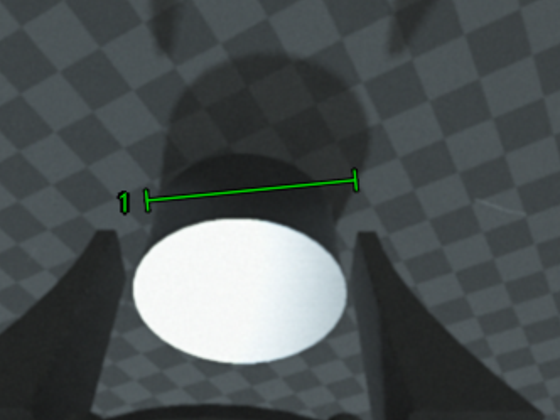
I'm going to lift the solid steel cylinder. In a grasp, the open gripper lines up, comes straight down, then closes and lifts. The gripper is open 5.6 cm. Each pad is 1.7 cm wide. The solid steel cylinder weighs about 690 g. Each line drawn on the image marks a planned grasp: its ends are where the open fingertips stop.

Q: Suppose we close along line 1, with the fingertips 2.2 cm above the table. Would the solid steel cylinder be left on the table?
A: Yes.
